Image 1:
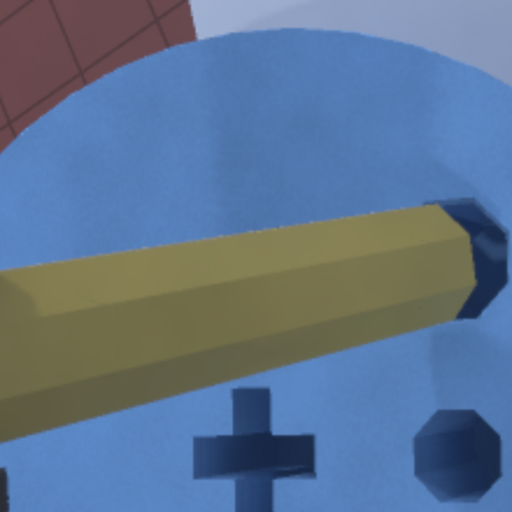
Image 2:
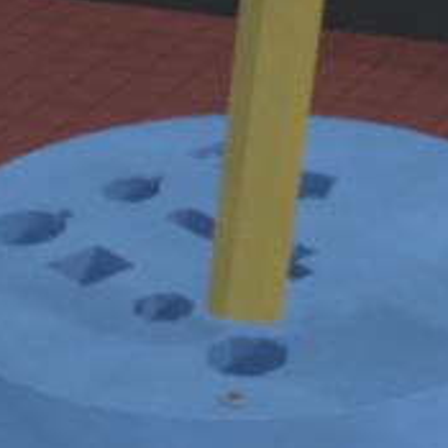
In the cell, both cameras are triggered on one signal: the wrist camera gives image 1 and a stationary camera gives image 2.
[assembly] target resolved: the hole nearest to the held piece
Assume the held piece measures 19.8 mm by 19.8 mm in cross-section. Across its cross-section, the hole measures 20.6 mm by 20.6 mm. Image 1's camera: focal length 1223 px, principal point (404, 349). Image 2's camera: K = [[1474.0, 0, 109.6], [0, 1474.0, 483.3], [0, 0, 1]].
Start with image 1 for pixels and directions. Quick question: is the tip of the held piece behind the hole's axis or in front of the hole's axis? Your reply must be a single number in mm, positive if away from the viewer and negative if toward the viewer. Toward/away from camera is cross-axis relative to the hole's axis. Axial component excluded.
+0.1
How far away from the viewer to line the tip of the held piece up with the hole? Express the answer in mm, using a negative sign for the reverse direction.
-0.1
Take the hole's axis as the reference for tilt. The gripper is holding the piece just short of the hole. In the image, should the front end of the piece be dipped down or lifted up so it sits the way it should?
down
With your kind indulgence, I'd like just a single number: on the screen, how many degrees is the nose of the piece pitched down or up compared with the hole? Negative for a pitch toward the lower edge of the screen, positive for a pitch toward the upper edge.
+15°
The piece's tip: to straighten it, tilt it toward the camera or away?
Away, by 16°.
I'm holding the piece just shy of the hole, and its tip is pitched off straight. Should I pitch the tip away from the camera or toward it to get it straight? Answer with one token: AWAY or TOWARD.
AWAY
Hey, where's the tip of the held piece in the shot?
(426, 264)
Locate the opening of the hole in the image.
(450, 261)
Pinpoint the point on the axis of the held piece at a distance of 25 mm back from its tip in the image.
(325, 285)
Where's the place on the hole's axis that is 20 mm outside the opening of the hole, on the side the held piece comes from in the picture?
(408, 252)
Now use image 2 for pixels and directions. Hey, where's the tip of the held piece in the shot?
(243, 316)
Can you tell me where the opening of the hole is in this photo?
(245, 353)
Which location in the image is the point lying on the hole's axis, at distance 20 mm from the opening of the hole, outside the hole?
(245, 286)
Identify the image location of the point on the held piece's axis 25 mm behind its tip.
(255, 219)
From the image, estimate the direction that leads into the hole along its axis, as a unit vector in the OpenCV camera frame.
[0.05, 0.81, 0.58]
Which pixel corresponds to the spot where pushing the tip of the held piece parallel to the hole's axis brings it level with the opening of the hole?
(243, 351)
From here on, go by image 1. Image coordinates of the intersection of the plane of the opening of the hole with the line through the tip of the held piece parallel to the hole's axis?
(448, 268)
